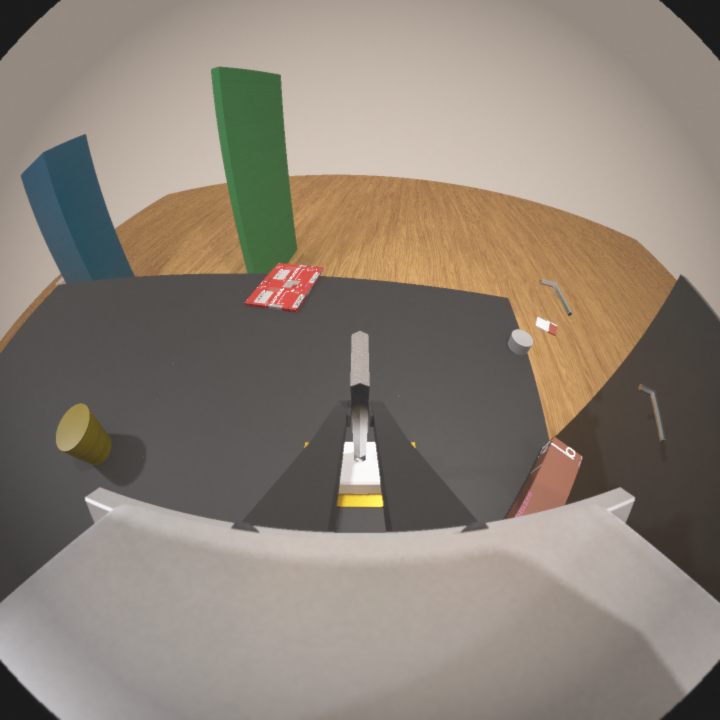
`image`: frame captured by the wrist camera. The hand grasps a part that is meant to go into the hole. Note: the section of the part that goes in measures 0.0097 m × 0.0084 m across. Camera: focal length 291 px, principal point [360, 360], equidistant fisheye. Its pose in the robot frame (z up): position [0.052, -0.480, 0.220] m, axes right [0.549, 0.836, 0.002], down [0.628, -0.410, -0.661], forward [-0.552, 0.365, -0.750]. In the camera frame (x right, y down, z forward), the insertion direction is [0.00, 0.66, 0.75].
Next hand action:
It's lined up and straight, so push it straight in.
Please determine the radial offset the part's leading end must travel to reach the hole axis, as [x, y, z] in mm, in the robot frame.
[0.0, 0.1, 0.0]
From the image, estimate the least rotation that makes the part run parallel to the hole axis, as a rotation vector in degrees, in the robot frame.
[0, 0, 0]
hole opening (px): [360, 456]
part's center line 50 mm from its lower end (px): [359, 414]
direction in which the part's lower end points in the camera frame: [0.00, 0.66, 0.75]
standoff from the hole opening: 10.1 mm
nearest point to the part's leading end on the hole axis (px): [360, 451]
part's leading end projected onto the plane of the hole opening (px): [359, 456]
